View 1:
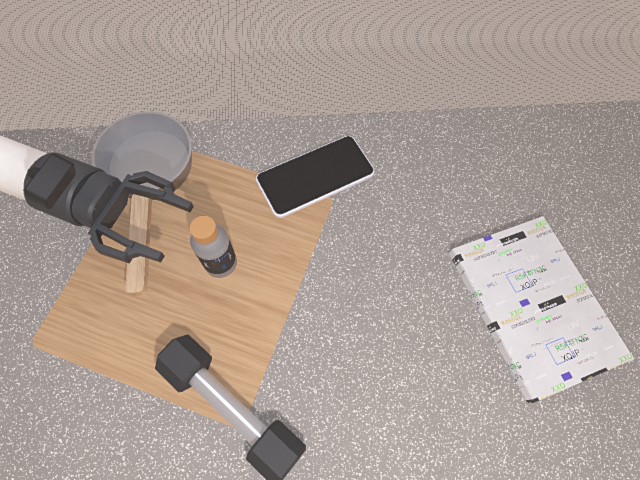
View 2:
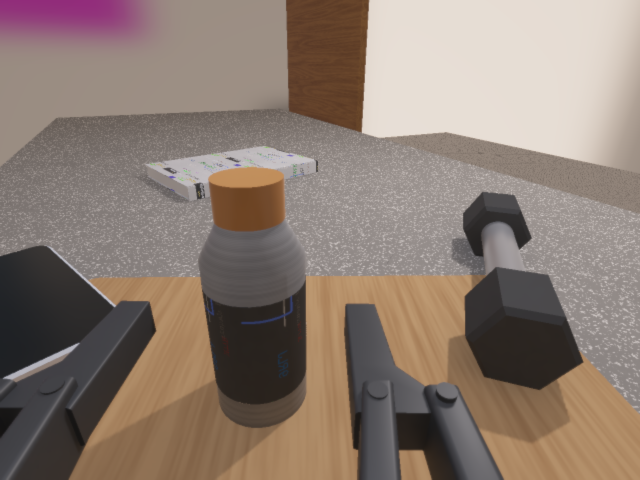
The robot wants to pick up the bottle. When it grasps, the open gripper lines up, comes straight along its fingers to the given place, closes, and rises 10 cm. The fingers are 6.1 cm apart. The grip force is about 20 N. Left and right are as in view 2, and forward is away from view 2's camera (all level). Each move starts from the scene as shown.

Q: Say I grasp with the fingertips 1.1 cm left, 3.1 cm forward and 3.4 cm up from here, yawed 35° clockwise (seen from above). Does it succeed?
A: No

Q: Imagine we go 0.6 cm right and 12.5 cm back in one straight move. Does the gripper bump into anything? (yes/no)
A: no

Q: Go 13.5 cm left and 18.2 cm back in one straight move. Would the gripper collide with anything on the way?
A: No

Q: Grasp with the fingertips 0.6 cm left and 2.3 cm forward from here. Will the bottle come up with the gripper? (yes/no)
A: no

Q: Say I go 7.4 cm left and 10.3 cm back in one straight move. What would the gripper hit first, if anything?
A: Nothing

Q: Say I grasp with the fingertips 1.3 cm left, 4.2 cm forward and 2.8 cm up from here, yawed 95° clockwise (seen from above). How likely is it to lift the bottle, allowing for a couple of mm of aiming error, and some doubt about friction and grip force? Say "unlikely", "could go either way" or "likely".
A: could go either way
